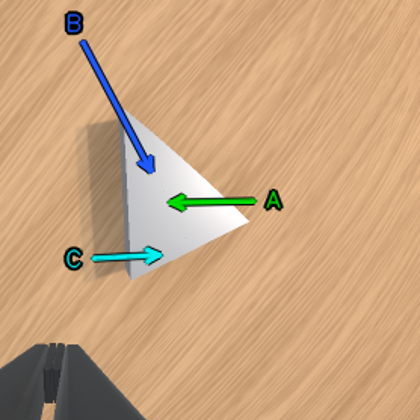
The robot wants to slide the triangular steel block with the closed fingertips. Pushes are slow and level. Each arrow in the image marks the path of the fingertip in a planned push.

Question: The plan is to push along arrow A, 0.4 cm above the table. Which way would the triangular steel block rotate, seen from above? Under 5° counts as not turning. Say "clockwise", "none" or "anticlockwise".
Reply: clockwise
